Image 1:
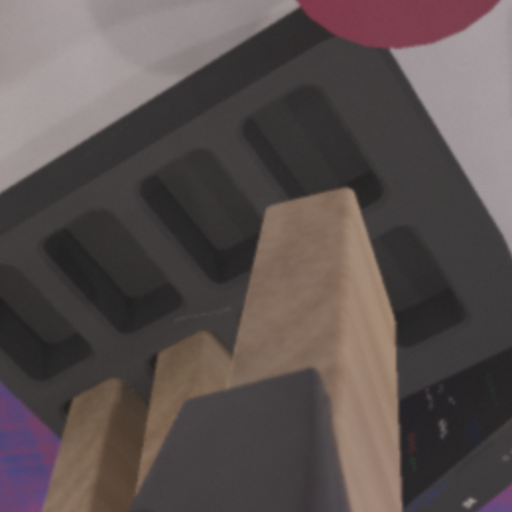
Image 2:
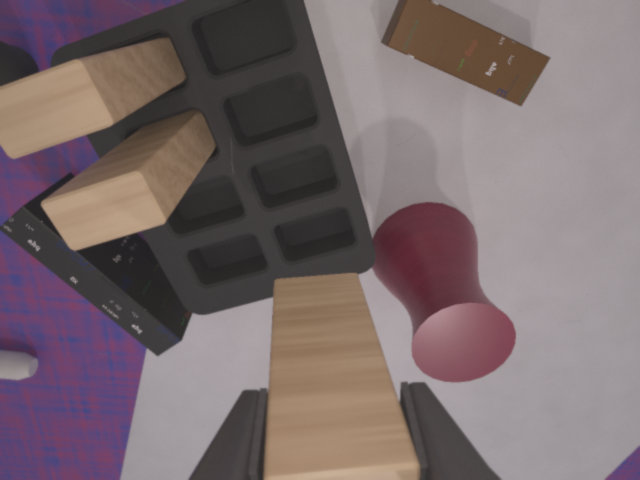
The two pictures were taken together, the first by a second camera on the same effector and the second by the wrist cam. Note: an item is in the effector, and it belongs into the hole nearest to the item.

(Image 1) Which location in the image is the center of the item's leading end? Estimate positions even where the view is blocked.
(331, 265)

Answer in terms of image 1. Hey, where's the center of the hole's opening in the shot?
(314, 163)

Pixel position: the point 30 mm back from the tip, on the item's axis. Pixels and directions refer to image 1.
(324, 365)

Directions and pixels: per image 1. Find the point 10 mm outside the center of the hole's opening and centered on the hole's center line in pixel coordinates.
(316, 184)

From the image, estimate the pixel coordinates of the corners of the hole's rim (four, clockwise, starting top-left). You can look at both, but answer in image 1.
(235, 128), (312, 82), (389, 197), (315, 237)

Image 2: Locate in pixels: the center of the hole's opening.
(315, 236)

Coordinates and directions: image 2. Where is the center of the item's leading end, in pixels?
(317, 294)

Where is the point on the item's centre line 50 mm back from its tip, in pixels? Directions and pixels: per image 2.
(328, 384)

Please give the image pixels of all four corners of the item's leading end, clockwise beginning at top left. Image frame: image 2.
(276, 279), (355, 273), (356, 308), (279, 315)

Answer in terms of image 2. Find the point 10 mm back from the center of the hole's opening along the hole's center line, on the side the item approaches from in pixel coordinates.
(315, 247)

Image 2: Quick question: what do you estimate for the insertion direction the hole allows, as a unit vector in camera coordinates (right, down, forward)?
[-0.01, -0.48, 0.88]

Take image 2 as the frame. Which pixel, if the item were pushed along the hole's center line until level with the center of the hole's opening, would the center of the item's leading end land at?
(316, 239)

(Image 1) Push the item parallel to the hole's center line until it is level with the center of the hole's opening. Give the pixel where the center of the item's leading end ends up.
(319, 159)

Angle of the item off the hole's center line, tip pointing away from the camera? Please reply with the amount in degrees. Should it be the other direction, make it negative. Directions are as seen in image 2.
+6

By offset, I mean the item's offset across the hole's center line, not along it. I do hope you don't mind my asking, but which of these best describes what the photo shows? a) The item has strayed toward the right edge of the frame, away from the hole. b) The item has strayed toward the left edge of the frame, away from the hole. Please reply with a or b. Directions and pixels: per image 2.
a

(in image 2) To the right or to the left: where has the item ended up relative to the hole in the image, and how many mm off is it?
To the right, 1 mm

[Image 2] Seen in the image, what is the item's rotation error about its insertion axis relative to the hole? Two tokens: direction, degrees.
clockwise 14

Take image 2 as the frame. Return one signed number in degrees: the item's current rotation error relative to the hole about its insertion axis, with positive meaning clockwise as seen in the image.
14

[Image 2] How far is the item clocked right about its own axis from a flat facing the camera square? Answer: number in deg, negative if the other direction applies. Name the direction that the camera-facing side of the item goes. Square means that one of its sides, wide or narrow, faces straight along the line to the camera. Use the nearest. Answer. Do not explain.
+3

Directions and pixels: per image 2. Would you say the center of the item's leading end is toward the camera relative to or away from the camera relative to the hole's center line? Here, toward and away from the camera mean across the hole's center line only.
away
